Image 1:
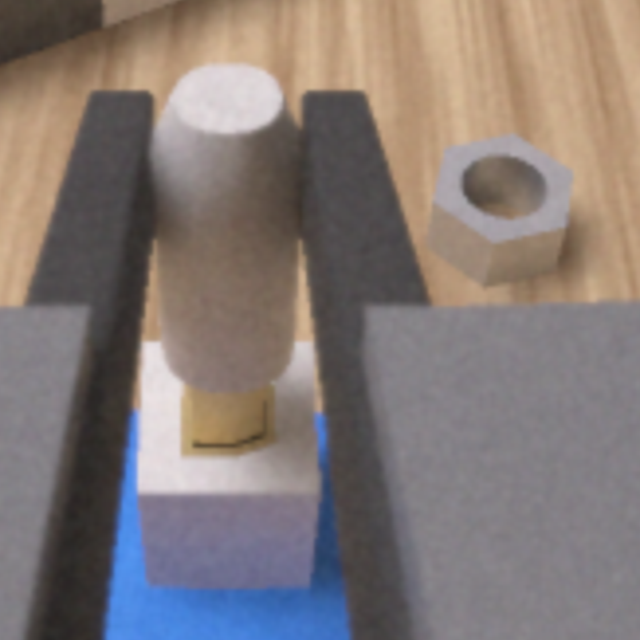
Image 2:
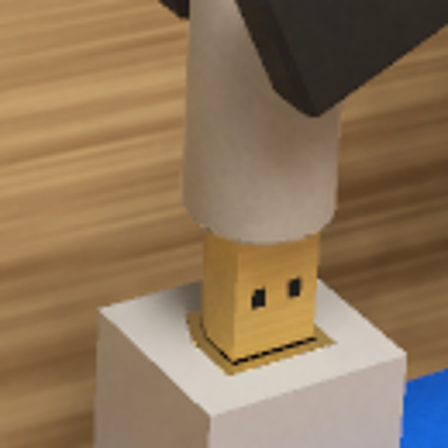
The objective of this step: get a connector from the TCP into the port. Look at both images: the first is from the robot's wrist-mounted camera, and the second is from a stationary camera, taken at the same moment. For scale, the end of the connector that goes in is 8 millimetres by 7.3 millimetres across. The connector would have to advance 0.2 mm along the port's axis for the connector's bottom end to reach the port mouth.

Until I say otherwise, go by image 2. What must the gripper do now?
It's lined up and straight, so push it straight in.
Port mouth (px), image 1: [228, 414]
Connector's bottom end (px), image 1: [228, 412]
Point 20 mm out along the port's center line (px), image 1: [228, 299]
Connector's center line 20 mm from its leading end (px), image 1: [227, 296]
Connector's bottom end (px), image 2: [250, 330]
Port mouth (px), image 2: [252, 331]
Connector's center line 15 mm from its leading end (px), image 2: [259, 177]
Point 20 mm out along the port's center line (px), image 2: [263, 125]
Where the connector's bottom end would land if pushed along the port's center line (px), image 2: [250, 332]
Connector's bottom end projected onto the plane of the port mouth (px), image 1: [228, 413]
